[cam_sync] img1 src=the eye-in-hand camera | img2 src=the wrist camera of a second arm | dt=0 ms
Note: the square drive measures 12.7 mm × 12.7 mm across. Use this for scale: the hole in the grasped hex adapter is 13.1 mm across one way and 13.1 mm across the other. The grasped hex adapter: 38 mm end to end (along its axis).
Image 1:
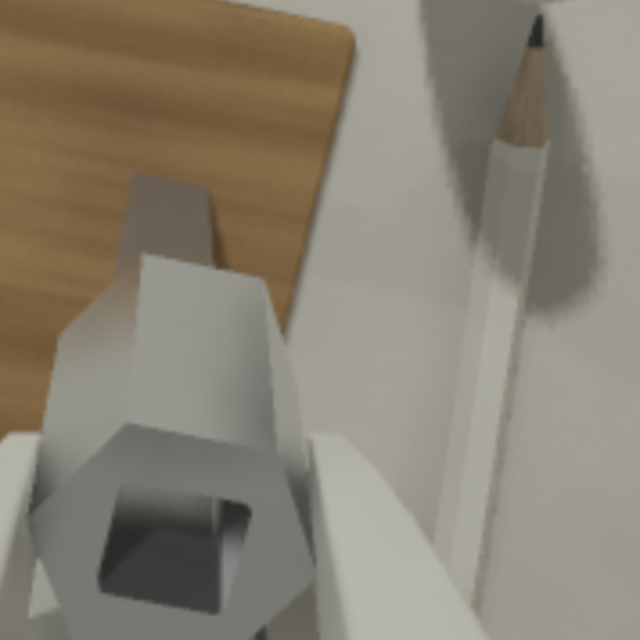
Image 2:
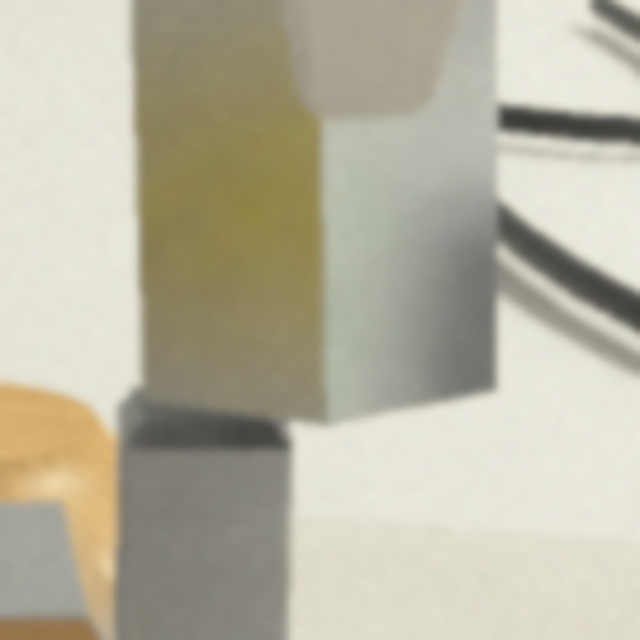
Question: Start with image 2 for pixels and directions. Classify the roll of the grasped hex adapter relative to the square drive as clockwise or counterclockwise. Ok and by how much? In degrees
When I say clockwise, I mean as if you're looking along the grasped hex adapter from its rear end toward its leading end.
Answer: 1° clockwise
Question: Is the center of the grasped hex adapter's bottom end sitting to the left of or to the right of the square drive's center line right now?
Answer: Right
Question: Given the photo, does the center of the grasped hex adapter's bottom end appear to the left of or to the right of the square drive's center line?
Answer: Right
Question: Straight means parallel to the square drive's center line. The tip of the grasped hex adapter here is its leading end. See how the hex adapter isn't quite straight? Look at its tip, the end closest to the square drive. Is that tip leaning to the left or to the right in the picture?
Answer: Right
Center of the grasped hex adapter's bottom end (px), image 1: (179, 358)
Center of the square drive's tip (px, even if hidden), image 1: (159, 404)
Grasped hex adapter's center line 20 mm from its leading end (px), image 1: (176, 447)
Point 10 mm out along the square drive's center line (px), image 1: (158, 445)
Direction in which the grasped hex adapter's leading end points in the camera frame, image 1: [-0.02, -0.32, 0.95]
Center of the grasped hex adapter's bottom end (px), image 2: (313, 372)
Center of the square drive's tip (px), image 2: (204, 404)
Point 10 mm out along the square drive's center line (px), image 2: (206, 272)
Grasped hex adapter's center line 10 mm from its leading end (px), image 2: (311, 239)
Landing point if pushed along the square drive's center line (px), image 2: (312, 407)
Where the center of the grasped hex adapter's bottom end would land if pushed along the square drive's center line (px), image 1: (179, 348)
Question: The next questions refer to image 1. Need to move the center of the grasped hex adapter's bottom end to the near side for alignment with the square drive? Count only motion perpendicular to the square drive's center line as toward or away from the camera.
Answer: No
